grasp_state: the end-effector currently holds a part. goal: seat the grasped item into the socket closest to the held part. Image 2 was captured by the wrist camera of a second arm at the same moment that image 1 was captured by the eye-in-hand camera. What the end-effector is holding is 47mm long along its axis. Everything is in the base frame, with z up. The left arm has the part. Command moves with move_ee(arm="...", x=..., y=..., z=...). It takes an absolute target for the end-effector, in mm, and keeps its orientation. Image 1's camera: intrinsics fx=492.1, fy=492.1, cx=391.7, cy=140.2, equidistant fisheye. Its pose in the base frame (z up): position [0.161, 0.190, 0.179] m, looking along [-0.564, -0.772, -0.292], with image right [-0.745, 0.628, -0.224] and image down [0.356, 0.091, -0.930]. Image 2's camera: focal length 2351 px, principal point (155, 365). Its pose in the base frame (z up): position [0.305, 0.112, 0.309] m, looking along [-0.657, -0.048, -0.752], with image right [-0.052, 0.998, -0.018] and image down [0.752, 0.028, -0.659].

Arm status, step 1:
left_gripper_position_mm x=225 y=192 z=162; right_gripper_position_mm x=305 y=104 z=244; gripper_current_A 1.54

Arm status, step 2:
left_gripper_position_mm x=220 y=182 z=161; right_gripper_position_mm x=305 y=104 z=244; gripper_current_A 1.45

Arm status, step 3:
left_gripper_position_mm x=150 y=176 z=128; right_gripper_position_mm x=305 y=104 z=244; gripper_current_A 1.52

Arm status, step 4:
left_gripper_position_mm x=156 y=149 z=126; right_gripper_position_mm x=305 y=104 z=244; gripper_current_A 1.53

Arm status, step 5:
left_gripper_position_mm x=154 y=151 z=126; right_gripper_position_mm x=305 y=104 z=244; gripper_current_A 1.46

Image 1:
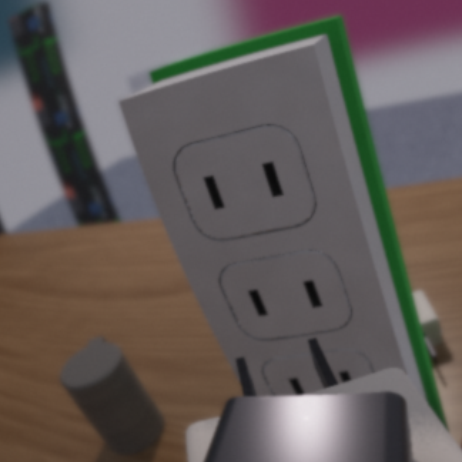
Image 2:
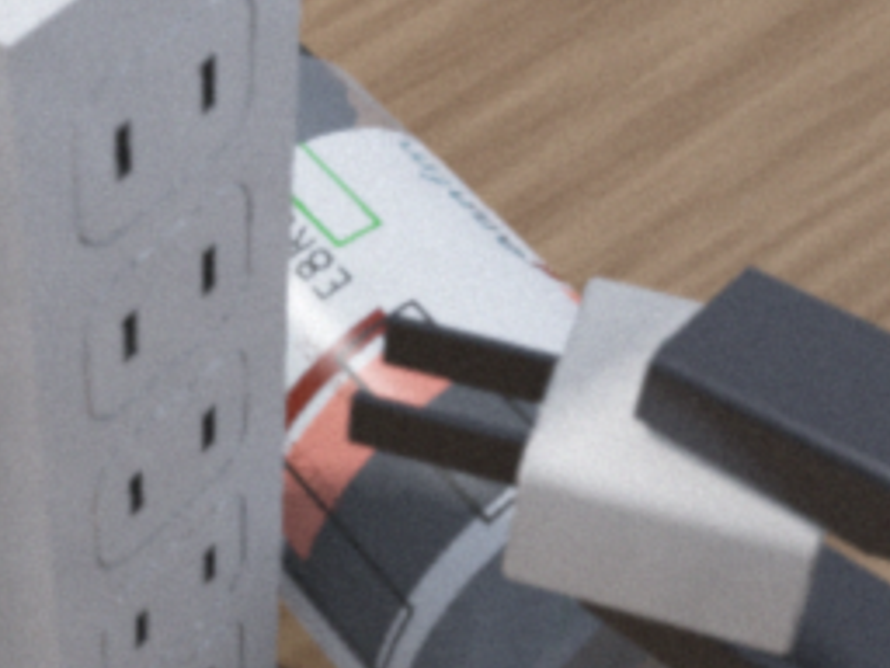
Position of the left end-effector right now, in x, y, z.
x=154 y=151 z=126

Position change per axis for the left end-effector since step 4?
x=-2 y=2 z=0
